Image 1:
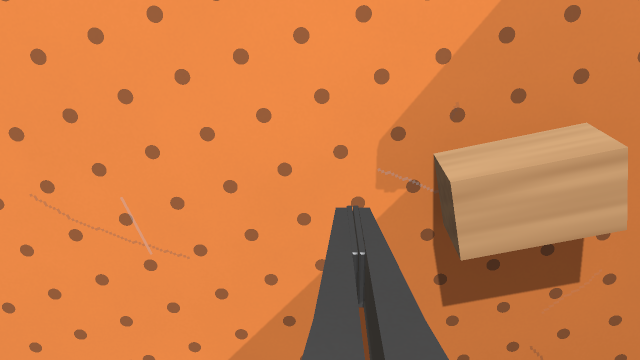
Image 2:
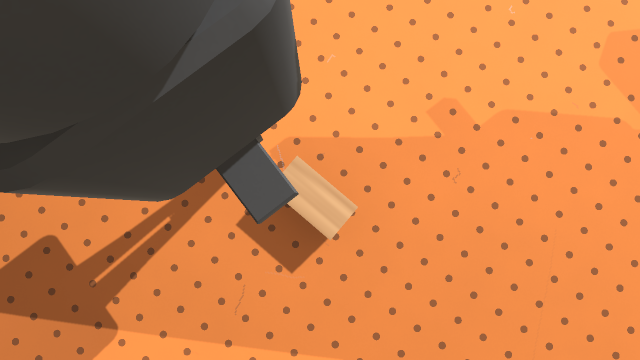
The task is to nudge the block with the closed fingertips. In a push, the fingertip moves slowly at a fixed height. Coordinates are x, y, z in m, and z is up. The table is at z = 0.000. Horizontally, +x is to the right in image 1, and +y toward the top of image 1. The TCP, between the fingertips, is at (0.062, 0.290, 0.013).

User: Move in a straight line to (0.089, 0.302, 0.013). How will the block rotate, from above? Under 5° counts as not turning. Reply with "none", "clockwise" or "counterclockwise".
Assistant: clockwise

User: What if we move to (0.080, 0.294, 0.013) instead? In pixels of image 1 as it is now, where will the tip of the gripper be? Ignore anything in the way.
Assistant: (429, 214)
